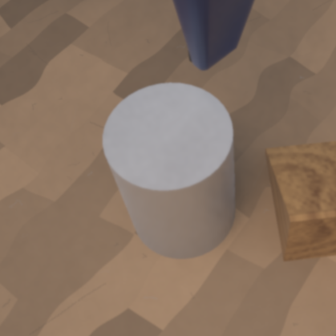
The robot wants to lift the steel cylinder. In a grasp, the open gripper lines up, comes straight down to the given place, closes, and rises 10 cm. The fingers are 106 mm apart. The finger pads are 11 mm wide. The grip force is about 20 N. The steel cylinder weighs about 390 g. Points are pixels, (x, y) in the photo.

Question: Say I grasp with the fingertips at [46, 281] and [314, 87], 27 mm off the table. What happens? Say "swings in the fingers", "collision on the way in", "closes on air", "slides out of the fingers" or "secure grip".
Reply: secure grip
